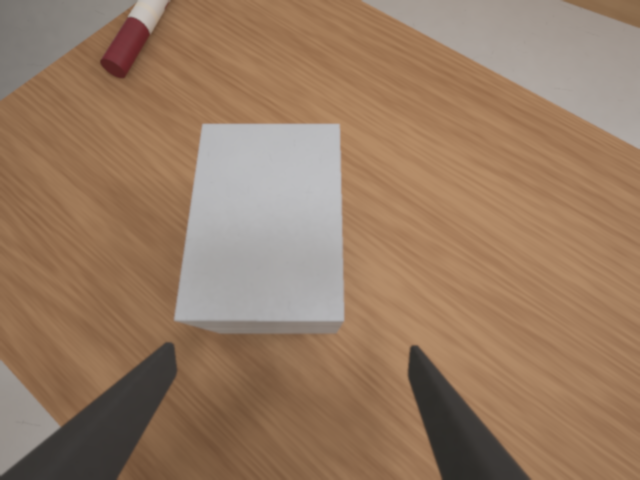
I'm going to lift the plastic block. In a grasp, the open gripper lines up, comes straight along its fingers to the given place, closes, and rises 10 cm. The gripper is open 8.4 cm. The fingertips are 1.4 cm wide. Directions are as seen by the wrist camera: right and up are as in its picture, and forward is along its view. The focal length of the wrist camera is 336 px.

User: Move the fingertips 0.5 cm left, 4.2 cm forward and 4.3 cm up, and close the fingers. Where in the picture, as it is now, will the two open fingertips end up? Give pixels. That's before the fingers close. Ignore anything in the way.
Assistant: (201, 239) and (374, 241)

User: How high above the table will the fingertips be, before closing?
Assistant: 3.0 cm

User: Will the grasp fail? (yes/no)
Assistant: no

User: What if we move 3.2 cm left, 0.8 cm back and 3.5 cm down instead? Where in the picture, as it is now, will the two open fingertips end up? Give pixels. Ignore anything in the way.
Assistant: (71, 470) and (320, 473)

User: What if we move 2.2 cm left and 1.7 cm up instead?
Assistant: (115, 311) and (347, 313)
